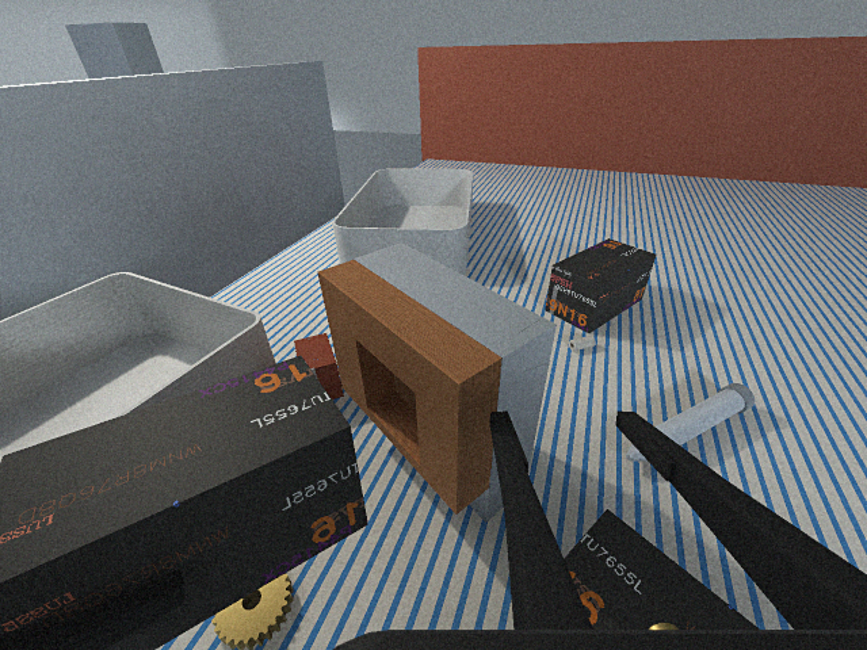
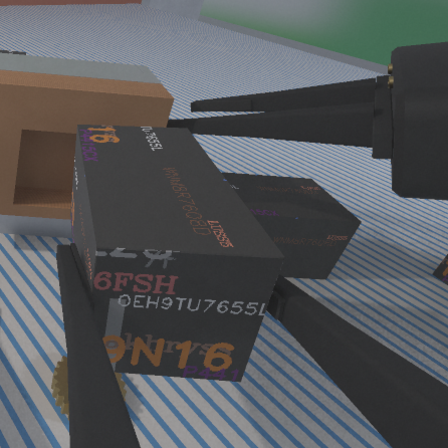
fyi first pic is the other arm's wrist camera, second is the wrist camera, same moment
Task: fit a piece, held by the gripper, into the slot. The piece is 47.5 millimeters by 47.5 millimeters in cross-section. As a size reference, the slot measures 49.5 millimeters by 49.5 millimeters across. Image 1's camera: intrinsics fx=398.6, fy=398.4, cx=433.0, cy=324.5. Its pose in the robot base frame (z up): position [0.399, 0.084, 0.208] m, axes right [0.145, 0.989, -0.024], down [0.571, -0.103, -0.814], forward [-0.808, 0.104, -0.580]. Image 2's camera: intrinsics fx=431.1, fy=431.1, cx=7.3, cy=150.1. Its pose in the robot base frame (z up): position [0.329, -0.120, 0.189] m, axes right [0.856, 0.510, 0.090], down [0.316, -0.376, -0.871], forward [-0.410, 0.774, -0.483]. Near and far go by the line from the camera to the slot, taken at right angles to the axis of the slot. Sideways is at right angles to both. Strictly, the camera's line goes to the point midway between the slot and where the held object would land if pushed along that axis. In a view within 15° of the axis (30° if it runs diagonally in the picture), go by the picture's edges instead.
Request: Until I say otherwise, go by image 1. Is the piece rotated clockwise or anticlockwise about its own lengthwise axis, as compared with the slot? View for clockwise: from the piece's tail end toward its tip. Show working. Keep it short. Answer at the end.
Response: Across its tip, its midline runs from [322, 386] to [342, 479]
Matched to the slot, that would run from [325, 389] to [340, 476]
So it's rolled about 5° anticlockwise
=> Anticlockwise
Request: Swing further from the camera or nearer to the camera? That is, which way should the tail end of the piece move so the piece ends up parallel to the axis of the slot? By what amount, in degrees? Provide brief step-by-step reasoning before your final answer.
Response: If it were straight, the piece would be seen about 79° from end-on
It's seen about 80° from end-on
Its tail end leans 80 - 79 = 1° further from the camera, so its tip points nearer to the camera
=> Nearer, 1 deg
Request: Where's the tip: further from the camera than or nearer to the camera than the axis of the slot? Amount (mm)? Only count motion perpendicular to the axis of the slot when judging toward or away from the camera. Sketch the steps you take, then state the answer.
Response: Image 1: tip at [333, 436], slot at [387, 401]
Image 2: tip at [125, 173], slot at [60, 172]
Let g be the gap along the axis, d the offset away from image 1's camera, and s the offset downward in image 1
s ≈ 1.5 mm
In image 1 it looks 23.5 mm out along the axis: 0.94 g + 0.33 d = 23.5
In image 2 it looks 29.0 mm across the axis (right is positive): -0.85 d + 0.52 s = 29.0
Solving: g = 36.7 mm, d = -33.2 mm
=> Nearer, 33.2 mm
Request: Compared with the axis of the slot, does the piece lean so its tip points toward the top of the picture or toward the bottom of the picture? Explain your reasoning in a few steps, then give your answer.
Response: Tip at [333, 436]
50 mm back along its center line: [183, 504]
If it were straight, that would be at [188, 520]
The difference has a component of 16.5 px toward the top of the picture
At about 3.22 px/mm, that's 16.5 / 3.22 = 5.1 mm
Its tail end leans asin(5.1 / 50) = 6° that way, so its tip points toward the bottom of the picture
=> Down
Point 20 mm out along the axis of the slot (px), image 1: [351, 421]
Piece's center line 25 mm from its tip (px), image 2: [134, 202]
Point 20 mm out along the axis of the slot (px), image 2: [65, 192]
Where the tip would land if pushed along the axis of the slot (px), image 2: [109, 137]
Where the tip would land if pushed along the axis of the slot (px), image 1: [412, 391]
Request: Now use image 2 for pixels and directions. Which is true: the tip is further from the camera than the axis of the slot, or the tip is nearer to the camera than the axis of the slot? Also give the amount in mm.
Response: Nearer, 12.4 mm
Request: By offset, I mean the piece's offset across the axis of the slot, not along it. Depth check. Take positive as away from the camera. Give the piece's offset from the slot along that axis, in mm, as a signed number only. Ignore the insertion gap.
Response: -12.4
